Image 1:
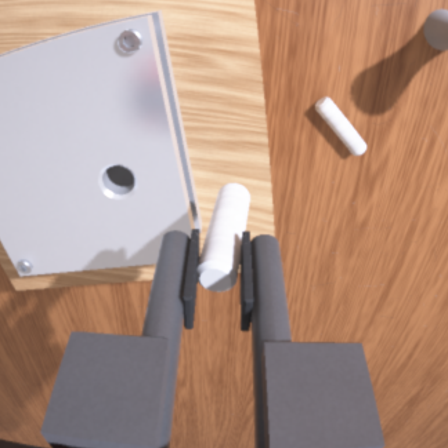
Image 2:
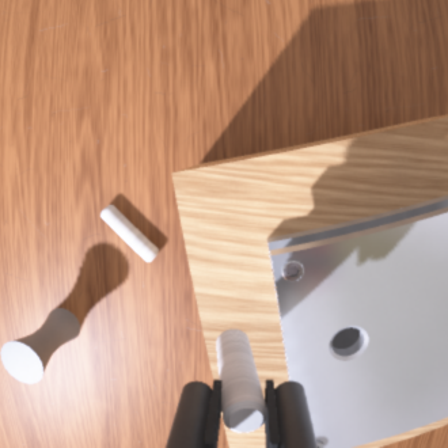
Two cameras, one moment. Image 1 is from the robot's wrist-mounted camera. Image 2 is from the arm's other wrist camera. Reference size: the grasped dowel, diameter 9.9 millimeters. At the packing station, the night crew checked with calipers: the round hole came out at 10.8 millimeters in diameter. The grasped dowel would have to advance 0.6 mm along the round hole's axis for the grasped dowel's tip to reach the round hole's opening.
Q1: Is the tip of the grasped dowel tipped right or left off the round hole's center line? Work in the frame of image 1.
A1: right
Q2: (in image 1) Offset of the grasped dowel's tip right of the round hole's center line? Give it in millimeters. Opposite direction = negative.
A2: +36
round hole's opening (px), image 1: (117, 182)
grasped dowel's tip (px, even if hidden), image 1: (234, 195)
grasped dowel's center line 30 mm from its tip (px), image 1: (220, 255)
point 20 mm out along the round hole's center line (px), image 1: (101, 218)
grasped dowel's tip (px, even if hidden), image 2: (232, 341)
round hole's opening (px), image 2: (348, 343)
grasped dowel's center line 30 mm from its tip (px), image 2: (242, 397)
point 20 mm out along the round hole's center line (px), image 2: (365, 376)
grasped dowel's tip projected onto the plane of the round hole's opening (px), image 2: (232, 340)
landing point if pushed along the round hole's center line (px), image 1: (234, 194)
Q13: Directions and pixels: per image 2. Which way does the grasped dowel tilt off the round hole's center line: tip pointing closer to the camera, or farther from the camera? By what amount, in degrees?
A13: closer, 2.1 degrees
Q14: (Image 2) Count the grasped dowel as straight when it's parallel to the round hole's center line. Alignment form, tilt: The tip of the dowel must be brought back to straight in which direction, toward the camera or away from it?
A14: The tip must be brought back 2.1° away from the camera.
